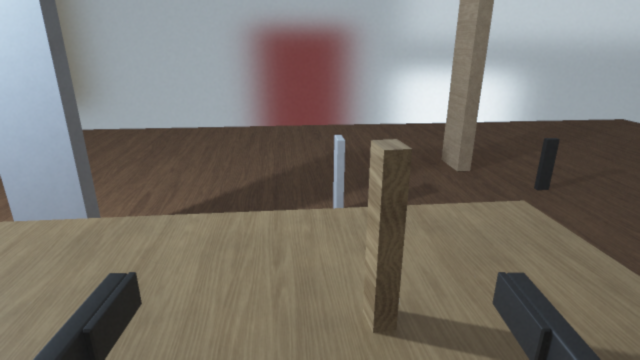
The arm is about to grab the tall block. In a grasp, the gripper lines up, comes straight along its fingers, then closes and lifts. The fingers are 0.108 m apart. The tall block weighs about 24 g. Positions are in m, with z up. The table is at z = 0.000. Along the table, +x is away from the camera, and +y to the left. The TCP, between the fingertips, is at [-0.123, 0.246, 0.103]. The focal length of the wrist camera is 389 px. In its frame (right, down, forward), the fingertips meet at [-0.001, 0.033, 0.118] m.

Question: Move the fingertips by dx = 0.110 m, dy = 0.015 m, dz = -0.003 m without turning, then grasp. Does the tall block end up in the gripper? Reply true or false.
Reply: false

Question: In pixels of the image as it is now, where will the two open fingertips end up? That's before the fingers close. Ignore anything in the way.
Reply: [197, 176] and [385, 176]

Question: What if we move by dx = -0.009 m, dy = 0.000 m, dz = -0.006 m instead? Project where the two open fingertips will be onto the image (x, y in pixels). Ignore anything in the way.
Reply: [129, 324] and [504, 324]

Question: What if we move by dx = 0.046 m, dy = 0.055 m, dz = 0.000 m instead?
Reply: [55, 220] and [315, 220]
